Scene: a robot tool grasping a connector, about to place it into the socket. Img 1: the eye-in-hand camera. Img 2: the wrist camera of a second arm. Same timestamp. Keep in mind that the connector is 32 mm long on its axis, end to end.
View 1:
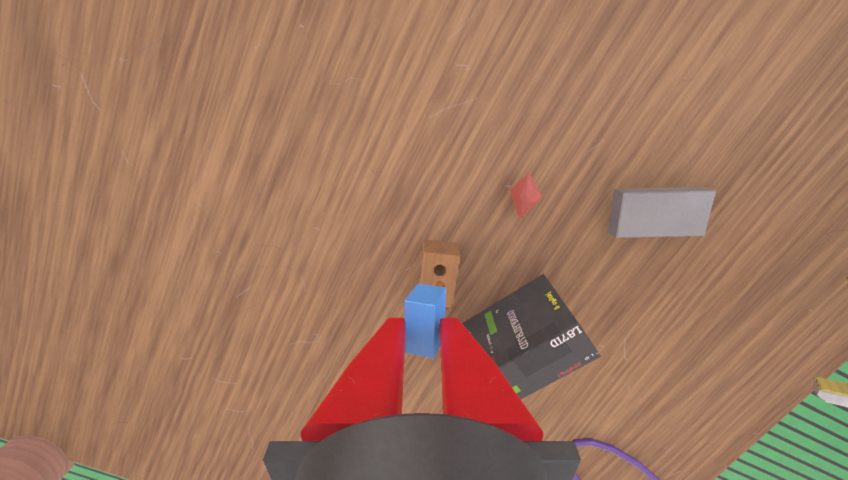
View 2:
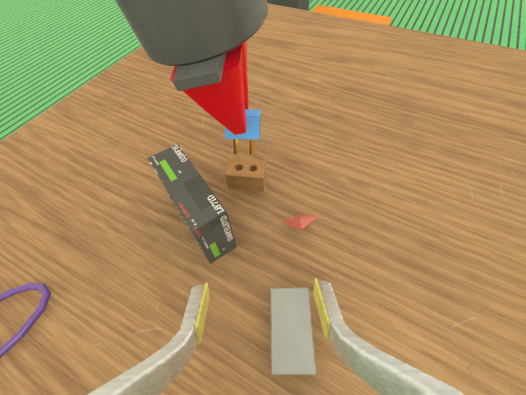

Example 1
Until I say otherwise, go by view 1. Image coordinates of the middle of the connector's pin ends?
(440, 296)
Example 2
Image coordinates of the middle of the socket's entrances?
(438, 281)
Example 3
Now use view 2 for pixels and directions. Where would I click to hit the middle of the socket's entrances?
(245, 167)
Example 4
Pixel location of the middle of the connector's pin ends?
(244, 152)
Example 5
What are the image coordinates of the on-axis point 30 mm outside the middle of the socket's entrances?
(241, 140)
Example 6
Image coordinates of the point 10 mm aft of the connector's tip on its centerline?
(243, 141)
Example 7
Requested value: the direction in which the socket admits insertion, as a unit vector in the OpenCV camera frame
[0.05, 0.56, 0.82]
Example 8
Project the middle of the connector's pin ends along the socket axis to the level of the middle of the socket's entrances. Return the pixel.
(246, 167)
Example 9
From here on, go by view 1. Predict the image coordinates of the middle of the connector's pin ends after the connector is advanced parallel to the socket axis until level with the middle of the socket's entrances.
(438, 280)
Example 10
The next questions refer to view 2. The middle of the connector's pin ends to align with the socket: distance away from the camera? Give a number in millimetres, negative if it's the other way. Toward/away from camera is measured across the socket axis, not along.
0.1
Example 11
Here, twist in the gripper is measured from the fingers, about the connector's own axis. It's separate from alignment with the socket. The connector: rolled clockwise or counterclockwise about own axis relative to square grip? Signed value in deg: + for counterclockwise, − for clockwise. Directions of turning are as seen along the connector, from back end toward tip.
0
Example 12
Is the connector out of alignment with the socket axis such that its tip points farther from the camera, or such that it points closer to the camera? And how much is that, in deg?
17° closer
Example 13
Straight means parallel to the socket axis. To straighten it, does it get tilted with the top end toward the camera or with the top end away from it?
Top toward
